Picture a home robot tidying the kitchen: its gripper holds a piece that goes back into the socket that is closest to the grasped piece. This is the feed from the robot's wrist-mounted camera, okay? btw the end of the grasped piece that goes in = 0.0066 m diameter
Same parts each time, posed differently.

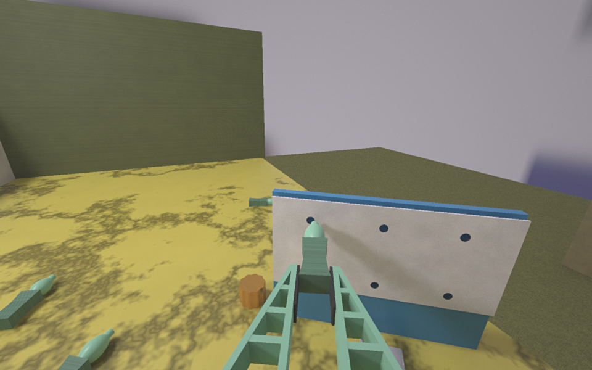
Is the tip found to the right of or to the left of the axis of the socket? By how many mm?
Right, 4 mm

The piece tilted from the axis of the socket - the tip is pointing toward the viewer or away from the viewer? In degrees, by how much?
Toward, 1°
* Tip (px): [314, 224]
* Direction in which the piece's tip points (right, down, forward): [0.08, -0.37, 0.93]
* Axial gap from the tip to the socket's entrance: 5 mm

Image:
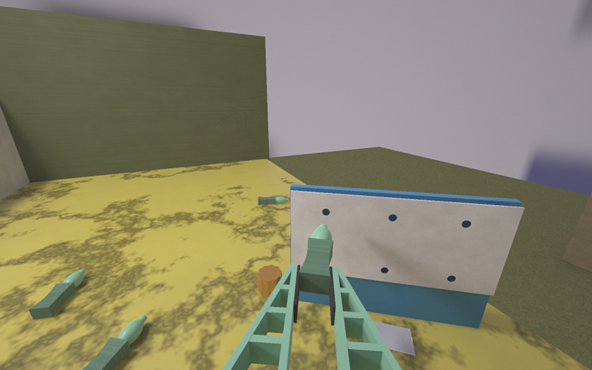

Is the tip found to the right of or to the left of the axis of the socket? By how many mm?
0 mm

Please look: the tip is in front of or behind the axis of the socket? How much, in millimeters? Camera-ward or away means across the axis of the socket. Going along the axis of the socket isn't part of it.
0 mm

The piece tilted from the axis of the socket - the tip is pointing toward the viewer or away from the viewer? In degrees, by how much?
0°
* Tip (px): [323, 227]
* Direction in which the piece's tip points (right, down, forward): [0.19, -0.33, 0.93]
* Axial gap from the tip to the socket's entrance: 29 mm

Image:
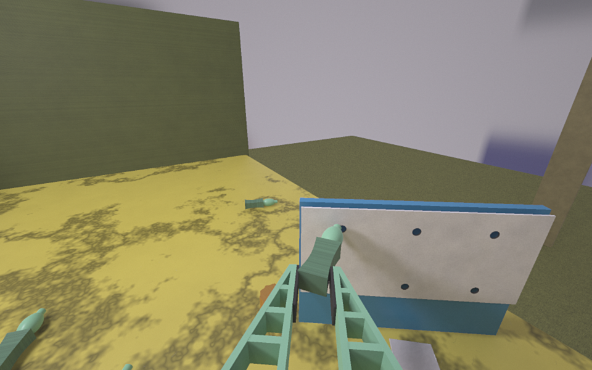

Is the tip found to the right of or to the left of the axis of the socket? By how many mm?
Left, 4 mm

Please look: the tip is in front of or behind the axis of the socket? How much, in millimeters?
In front, 3 mm

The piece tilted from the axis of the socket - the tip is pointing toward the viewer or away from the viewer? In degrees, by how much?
Away, 4°
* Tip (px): [337, 227]
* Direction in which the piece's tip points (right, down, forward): [0.37, -0.34, 0.86]
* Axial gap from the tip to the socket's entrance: 2 mm

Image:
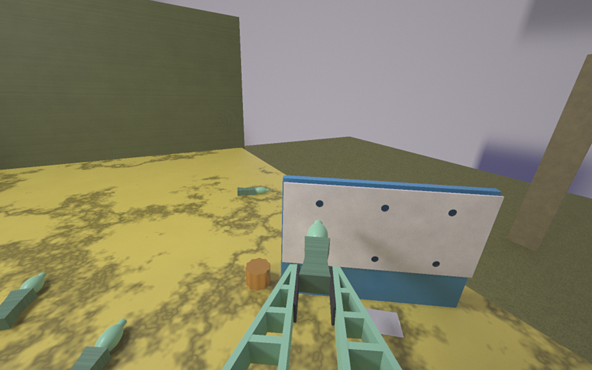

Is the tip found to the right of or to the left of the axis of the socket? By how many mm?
Left, 1 mm

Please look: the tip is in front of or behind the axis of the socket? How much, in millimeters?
Behind, 4 mm

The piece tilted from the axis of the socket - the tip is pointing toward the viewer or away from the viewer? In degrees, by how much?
Toward, 1°
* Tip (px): [318, 223]
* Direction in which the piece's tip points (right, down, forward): [0.12, -0.39, 0.91]
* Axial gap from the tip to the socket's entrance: 28 mm

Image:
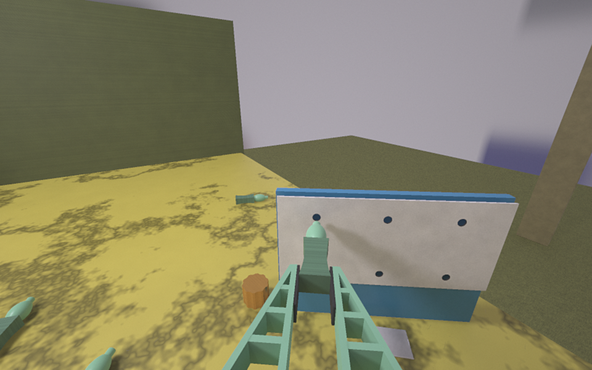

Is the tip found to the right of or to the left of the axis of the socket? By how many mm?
0 mm

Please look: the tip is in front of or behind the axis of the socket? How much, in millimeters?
Behind, 2 mm

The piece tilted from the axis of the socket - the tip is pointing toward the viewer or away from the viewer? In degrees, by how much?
0°
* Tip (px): [316, 224]
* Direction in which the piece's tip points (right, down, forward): [0.10, -0.37, 0.92]
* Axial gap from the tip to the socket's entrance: 8 mm

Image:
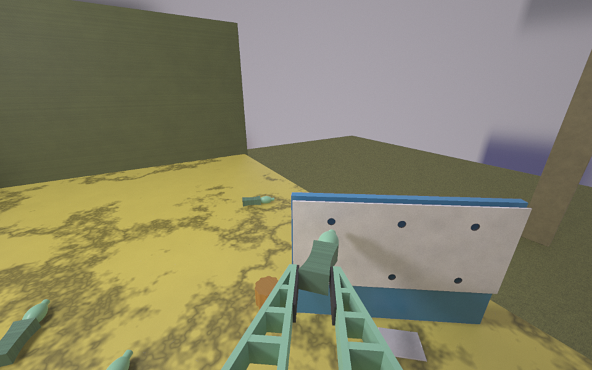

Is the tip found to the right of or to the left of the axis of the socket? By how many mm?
Left, 1 mm

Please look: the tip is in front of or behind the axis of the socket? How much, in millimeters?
Behind, 3 mm

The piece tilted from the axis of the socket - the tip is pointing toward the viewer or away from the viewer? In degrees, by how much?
Away, 9°
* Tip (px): [332, 232]
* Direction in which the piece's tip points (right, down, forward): [0.30, -0.25, 0.92]
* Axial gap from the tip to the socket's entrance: 13 mm

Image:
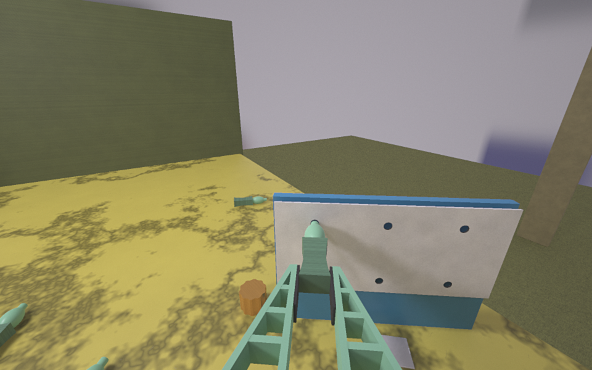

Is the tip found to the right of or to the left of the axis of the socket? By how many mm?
0 mm

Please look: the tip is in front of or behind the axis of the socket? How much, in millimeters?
0 mm

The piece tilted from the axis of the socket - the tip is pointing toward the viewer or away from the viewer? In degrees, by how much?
0°
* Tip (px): [314, 224]
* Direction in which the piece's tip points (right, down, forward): [0.08, -0.37, 0.93]
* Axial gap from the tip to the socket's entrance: 1 mm

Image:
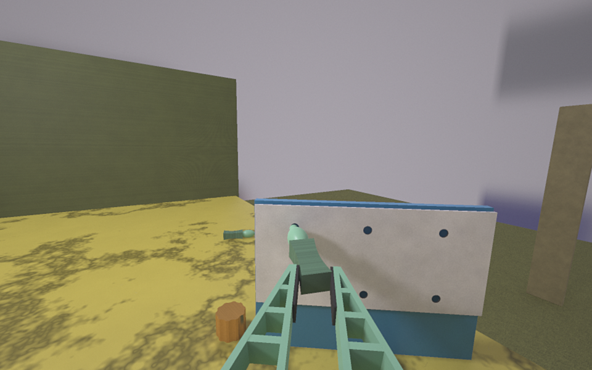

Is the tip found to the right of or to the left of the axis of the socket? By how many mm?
Left, 1 mm

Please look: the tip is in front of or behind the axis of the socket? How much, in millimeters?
0 mm

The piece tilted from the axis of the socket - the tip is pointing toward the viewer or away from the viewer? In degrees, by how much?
Toward, 6°
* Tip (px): [293, 228]
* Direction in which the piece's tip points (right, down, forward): [-0.21, -0.31, 0.93]
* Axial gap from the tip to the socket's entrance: 1 mm
